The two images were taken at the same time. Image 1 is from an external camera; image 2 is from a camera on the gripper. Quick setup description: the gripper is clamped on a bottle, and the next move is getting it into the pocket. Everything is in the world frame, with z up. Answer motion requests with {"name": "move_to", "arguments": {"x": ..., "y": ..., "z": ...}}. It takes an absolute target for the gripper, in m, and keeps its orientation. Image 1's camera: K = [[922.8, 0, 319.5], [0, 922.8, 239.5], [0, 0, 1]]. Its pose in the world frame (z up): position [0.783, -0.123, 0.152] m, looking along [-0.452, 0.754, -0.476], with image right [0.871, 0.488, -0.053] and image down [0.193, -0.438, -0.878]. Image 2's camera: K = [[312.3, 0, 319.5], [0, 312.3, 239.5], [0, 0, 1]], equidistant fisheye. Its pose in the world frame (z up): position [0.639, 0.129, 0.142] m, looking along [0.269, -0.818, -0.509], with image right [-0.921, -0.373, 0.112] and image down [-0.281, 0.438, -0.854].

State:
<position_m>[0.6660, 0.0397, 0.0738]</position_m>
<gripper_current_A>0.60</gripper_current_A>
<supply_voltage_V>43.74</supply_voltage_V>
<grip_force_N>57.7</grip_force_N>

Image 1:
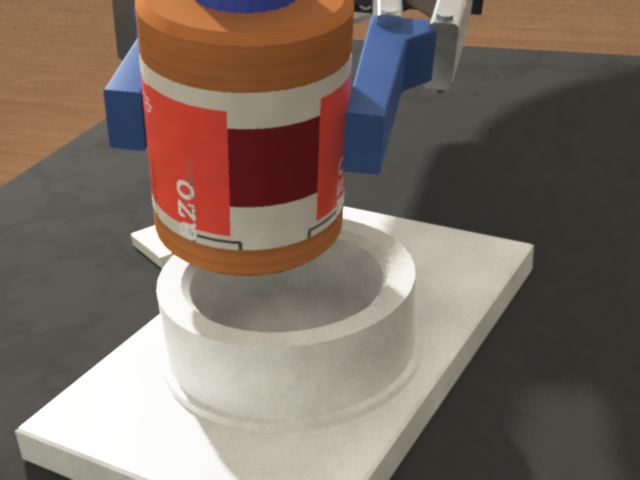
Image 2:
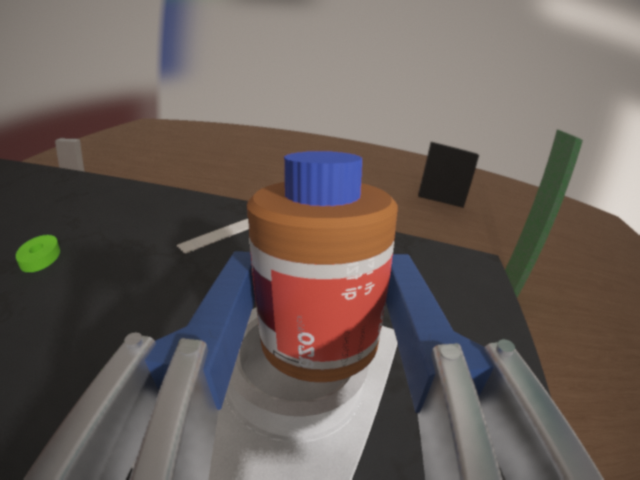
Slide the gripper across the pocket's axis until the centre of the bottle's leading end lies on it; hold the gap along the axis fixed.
{"name": "move_to", "arguments": {"x": 0.6760, "y": 0.0396, "z": 0.0738}}
